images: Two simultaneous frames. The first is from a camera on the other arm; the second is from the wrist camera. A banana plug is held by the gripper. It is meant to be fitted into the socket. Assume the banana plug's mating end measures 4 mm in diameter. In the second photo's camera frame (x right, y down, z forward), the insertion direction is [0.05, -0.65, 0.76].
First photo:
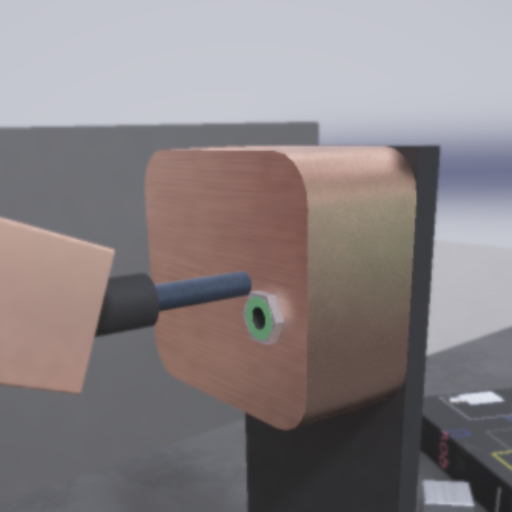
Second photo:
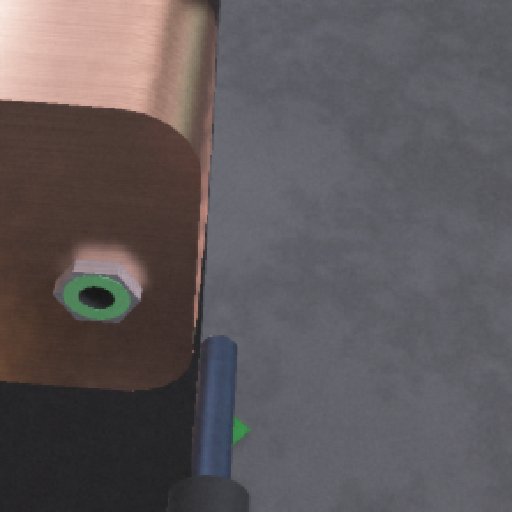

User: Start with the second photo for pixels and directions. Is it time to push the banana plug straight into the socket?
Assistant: No. Shift the banana plug 14.6 mm left and 11.9 mm away from the camera. Then guide it straight in.
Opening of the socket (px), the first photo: (258,318)
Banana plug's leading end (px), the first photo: (247,283)
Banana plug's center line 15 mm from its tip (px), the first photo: (164,296)
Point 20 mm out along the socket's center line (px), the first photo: (165,336)
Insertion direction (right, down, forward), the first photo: [0.82, -0.22, 0.53]
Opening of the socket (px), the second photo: (96,297)
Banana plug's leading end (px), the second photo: (219,343)
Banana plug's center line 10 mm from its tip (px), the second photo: (213,424)
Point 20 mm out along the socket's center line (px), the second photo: (69,442)
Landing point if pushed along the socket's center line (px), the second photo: (226,249)
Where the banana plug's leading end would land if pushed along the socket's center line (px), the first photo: (311,272)
